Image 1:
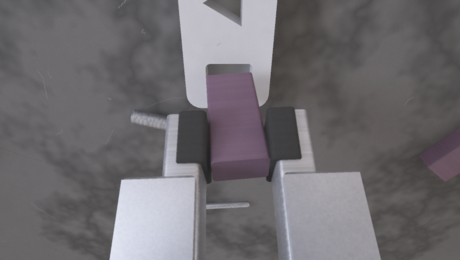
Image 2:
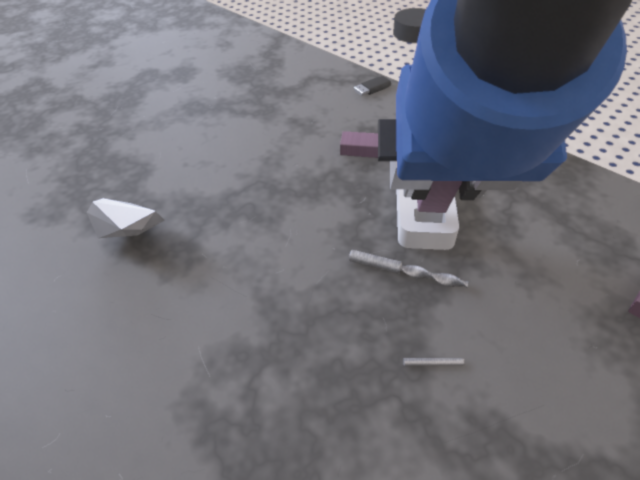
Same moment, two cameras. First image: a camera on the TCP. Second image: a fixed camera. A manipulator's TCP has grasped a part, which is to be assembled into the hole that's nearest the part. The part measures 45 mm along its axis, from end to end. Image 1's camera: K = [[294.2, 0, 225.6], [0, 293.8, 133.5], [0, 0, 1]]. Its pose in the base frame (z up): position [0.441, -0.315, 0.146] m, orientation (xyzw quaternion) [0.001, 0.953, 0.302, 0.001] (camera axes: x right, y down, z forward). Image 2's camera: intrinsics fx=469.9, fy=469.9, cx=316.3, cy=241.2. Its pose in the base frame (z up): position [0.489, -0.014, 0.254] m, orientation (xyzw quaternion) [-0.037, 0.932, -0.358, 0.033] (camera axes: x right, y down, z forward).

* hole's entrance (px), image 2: x=429, y=215
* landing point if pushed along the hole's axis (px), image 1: x=229, y=76
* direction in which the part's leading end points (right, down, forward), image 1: [-0.08, -0.76, 0.65]
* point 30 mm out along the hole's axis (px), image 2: x=436, y=183
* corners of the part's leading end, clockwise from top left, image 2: x=416, y=196, x=445, y=198, x=446, y=213, x=417, y=211
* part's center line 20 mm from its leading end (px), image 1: x=233, y=117
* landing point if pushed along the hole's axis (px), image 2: x=429, y=214
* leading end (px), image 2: x=431, y=205
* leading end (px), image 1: x=229, y=84
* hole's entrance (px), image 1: x=229, y=78

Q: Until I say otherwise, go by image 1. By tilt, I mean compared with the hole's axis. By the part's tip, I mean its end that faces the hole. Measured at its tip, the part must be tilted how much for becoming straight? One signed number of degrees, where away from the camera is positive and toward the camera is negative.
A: +14°

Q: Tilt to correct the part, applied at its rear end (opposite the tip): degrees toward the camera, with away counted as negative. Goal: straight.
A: 14°
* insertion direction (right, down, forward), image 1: [0.00, -0.58, 0.82]
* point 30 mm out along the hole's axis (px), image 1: x=229, y=110

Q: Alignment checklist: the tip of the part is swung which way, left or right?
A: left

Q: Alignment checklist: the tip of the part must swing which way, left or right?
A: right
